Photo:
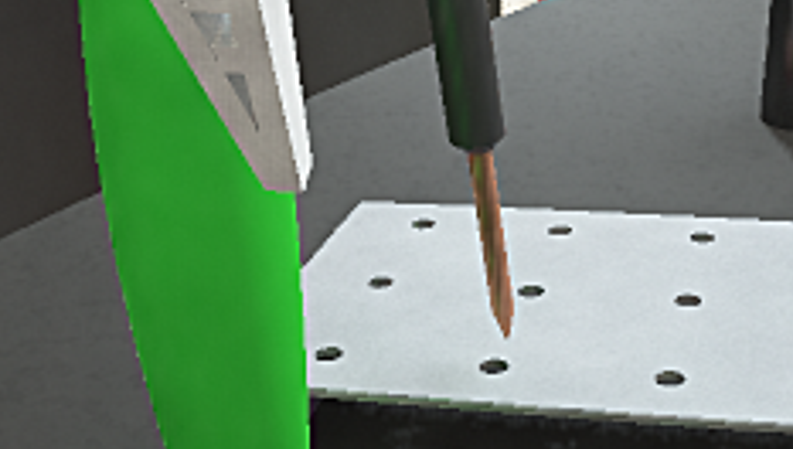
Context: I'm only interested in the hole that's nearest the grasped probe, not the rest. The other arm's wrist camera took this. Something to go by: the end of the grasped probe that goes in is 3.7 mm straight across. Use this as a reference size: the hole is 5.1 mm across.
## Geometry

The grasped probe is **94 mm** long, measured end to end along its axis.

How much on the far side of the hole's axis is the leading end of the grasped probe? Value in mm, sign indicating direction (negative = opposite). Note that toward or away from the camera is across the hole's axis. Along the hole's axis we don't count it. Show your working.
Lower end at (507, 338), hole at (493, 366)
Gap along the axis ≈ 4.9 mm
Pushed straight in, it lands at (508, 364)
Its miss has a component of 0.9 px away from the camera
Scale that way ≈ 2.88 px/mm
Offset = 0.9 / 2.88 = 0.3 mm
So: 0.3
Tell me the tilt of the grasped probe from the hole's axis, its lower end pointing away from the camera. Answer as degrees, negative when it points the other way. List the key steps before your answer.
If it were straight, the grasped probe would be seen about 63° from end-on
It's seen about 57° from end-on
Its rear end leans 63 - 57 = 6° towards the camera, so its lower end points away from the camera
So: 6
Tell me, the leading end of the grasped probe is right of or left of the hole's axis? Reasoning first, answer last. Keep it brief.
Lower end at (507, 338), hole at (493, 366)
Gap along the axis ≈ 4.9 mm
Pushed straight in, it lands at (508, 364)
Its miss has a component of 14.8 px right
Scale that way ≈ 6.04 px/mm
Offset = 14.8 / 6.04 = 2.5 mm
So: Right
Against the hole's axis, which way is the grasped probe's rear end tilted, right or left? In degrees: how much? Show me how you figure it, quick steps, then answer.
Lower end at (507, 338)
50 mm back along its center line: (464, 54)
If it were straight, that would be at (492, 41)
The difference has a component of 28.5 px left
At about 6.78 px/mm, that's 28.5 / 6.78 = 4.2 mm
Its rear end leans asin(4.2 / 50) = 5° that way, so its lower end points right
So: Left, 5°
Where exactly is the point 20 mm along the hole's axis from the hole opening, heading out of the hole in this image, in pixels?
(487, 256)
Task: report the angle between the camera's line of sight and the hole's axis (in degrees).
61°
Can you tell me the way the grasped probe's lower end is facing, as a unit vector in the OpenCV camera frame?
[0.12, 0.84, 0.52]
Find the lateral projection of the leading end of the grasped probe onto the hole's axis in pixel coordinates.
(492, 340)
